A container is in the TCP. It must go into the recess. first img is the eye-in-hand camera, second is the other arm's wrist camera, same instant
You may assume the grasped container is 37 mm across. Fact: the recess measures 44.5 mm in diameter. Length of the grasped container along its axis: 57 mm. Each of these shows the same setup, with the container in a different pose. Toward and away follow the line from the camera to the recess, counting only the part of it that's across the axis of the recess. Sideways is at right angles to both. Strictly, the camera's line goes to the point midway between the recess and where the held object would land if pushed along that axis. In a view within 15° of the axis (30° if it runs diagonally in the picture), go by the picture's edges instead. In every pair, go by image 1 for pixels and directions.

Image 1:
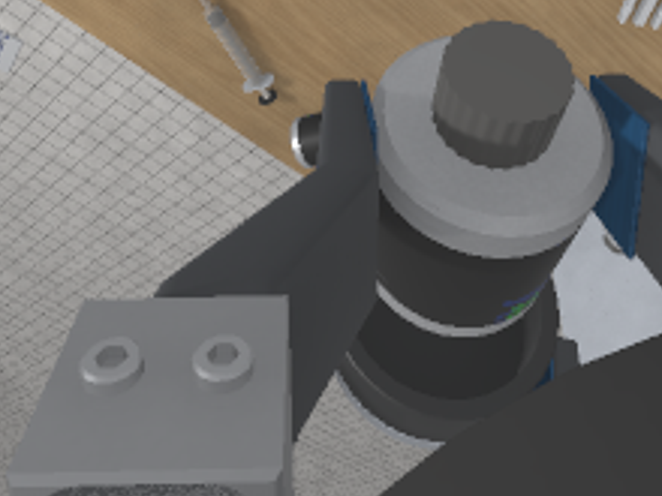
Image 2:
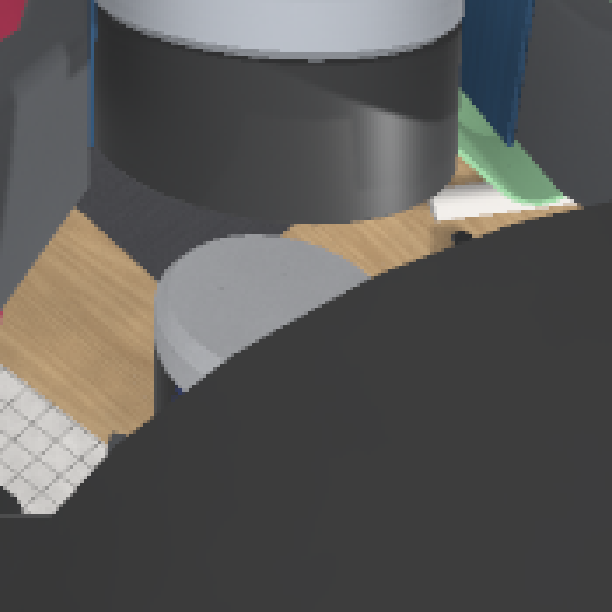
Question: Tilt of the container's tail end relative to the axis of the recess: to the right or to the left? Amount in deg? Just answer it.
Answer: 0 degrees
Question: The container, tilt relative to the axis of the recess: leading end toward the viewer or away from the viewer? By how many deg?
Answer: 0 degrees
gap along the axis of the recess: 0.0260 m

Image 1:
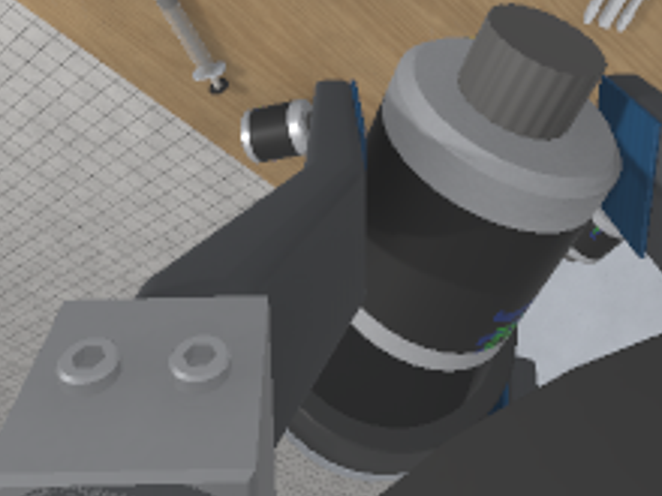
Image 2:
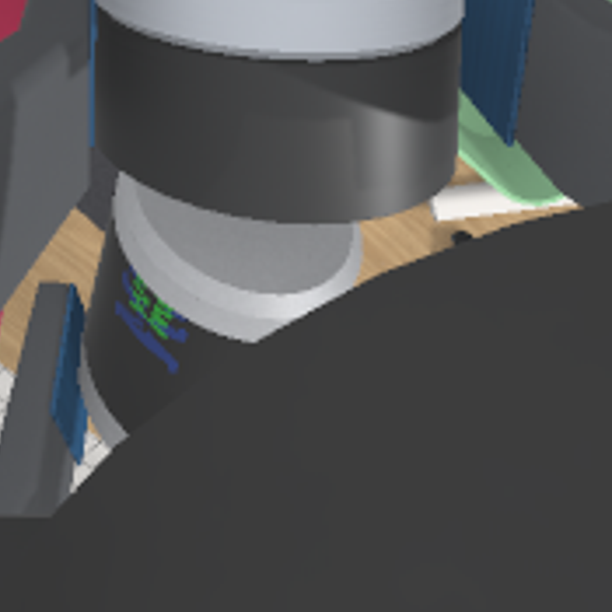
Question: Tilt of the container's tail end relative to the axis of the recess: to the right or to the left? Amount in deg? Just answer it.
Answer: right, 4 degrees
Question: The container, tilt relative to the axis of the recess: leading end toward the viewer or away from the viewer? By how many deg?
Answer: toward, 20 degrees
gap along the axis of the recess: 0.0105 m

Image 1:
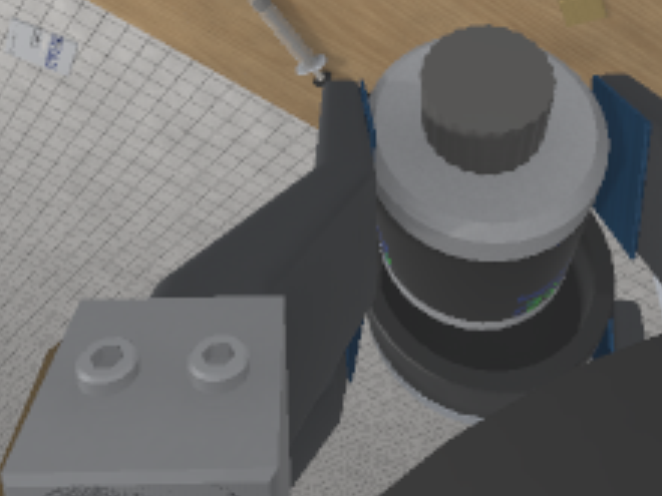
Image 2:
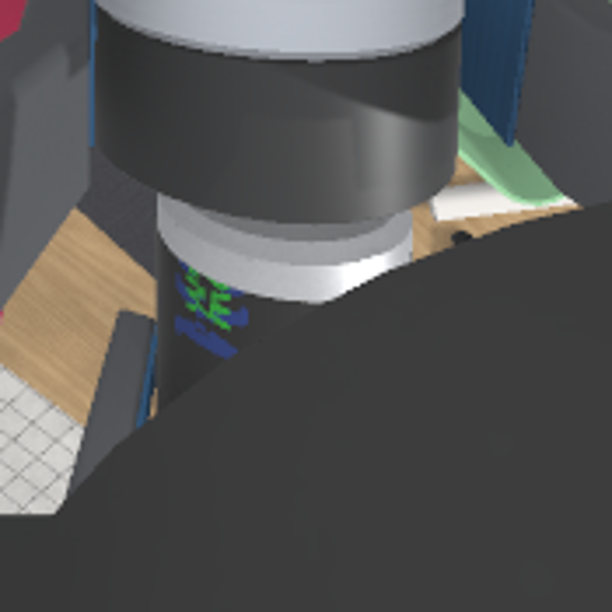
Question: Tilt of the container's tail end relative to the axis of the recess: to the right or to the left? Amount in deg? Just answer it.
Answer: 0 degrees
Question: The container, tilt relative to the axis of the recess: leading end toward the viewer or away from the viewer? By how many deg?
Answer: away, 2 degrees
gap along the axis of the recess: 0.0084 m

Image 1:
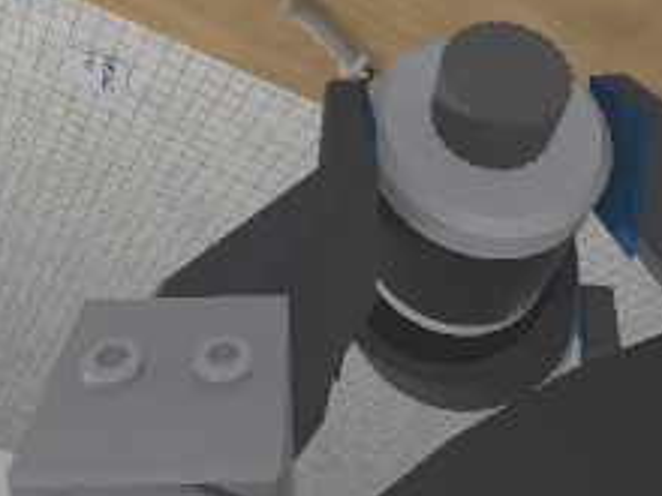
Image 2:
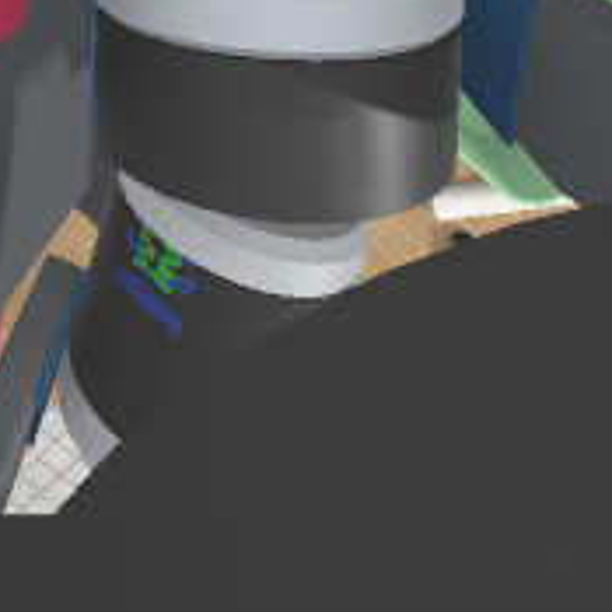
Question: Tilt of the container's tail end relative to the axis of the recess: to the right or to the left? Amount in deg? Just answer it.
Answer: right, 15 degrees
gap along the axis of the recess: 0.0054 m
